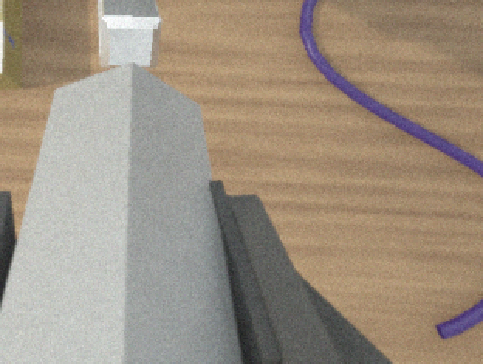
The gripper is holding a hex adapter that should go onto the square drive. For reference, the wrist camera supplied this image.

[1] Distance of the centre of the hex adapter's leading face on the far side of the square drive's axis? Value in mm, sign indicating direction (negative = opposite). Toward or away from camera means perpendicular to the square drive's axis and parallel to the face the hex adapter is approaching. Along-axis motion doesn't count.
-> -0.5
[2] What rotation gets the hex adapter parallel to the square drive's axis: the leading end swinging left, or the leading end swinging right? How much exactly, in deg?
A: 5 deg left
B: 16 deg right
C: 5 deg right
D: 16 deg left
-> A
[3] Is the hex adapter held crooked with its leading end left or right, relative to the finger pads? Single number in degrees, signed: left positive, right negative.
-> -5
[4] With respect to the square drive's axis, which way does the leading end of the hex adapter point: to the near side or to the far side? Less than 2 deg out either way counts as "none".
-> none
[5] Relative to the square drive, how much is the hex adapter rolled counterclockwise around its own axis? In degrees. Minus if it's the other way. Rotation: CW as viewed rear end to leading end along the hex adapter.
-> 27
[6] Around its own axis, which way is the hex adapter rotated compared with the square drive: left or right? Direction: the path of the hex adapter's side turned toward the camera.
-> Left
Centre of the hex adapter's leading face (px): (123, 130)
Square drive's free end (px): (130, 47)
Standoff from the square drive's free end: 28.6 mm
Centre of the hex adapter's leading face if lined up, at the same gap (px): (142, 130)
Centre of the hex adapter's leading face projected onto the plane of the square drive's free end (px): (115, 47)
